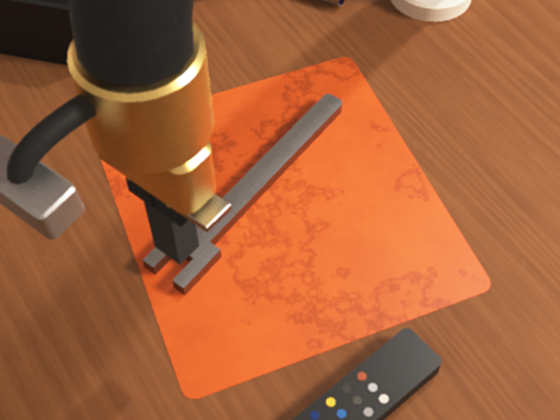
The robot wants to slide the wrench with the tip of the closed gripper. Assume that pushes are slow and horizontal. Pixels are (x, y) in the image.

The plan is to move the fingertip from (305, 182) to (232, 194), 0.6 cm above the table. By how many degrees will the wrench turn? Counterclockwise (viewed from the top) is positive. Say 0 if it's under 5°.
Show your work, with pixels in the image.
In the image, it goes mostly left.
The center of mass is at (248, 191).
The push's line passes through the center of mass.
Pushing left, through the center of mass, slides it with almost no turn.
Answer: 0
